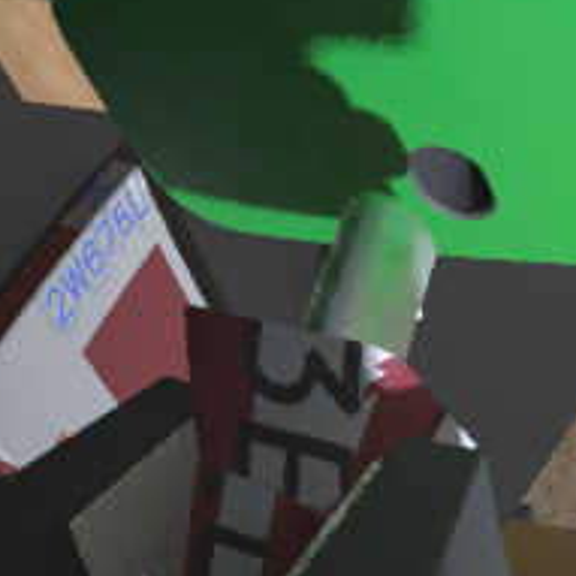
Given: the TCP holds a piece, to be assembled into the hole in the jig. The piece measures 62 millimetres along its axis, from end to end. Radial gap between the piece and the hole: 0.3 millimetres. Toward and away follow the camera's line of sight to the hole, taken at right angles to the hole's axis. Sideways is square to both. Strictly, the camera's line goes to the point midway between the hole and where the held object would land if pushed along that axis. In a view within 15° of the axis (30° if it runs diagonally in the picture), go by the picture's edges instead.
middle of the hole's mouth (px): (451, 184)
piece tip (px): (393, 226)
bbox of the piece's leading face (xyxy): [351, 191, 435, 257]
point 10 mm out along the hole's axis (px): (430, 255)
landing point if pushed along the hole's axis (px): (422, 142)
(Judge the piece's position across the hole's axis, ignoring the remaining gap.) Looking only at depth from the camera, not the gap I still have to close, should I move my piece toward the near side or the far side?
Toward the far side.
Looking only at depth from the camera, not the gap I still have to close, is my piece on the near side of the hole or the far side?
It's on the near side.
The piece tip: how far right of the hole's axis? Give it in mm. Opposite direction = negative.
-4.8
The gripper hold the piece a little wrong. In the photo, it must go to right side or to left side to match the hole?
Right side
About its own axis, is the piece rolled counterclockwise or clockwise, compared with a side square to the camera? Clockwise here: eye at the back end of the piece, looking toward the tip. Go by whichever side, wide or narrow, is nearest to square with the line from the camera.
counterclockwise
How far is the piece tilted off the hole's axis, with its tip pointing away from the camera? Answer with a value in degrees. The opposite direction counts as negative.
-2
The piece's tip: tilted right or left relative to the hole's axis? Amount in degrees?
right, 1°
